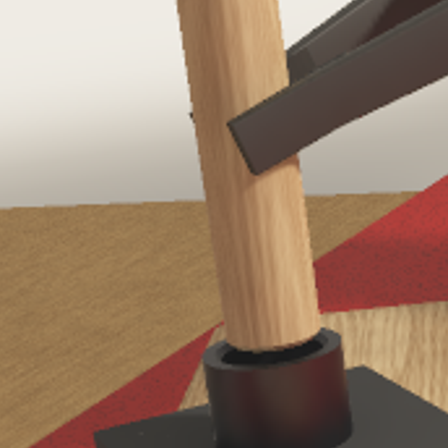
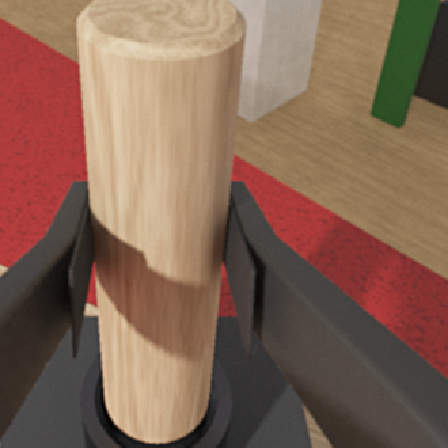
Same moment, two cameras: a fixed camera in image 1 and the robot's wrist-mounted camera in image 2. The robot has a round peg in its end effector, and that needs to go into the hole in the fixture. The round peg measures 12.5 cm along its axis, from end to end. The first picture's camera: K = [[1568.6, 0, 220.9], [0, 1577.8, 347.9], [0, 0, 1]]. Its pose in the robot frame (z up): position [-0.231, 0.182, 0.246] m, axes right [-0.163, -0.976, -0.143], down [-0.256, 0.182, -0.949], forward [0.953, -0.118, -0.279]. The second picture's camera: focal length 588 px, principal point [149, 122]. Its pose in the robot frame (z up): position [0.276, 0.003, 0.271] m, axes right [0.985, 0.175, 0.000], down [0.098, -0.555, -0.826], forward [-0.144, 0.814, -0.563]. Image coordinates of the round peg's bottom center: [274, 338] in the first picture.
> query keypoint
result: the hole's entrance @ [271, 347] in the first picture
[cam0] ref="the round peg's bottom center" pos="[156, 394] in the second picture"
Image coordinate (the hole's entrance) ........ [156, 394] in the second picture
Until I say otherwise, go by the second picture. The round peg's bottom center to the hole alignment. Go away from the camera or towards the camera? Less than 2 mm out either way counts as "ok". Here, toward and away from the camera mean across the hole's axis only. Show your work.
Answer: The second picture: bottom at [156, 394], hole at [156, 394]
The first picture: bottom at [274, 338], hole at [271, 347]
Let g be the gap along the axis, d the offset away from the second picture's camera, and s the offset to the right in the second picture
s ≈ 0.2 mm
In the second picture it looks 0.1 mm out along the axis: 0.51 g + 0.86 d = 0.1
In the first picture it looks 2.7 mm out along the axis: 0.96 g - 0.09 d + 0.27 s = 2.7
Solving: g = 2.6 mm, d = -1.4 mm
=> ok
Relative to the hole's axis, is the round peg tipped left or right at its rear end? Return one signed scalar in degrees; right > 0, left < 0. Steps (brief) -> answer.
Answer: Bottom at [156, 394]
50 mm back along its center line: [158, 284]
If it were straight, that would be at [158, 284]
The difference has a component of 0.0 px left
At about 3.89 px/mm, that's 0.0 / 3.89 = 0.0 mm
Its rear end leans asin(0.0 / 50) = 0° that way
=> 0
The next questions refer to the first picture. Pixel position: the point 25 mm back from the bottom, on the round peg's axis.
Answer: [263, 265]
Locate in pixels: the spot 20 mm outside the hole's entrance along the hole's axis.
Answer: [263, 288]
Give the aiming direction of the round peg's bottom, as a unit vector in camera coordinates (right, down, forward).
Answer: [0.14, 0.95, 0.28]
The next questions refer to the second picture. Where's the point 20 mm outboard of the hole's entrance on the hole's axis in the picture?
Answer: [156, 355]
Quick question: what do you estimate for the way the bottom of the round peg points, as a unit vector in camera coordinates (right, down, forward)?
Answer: [0.00, 0.83, 0.56]
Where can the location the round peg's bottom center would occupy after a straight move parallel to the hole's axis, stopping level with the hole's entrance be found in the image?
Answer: [156, 398]
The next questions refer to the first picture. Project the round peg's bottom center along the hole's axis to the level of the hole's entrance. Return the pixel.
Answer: [275, 346]
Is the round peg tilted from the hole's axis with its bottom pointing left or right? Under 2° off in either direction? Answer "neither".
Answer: neither
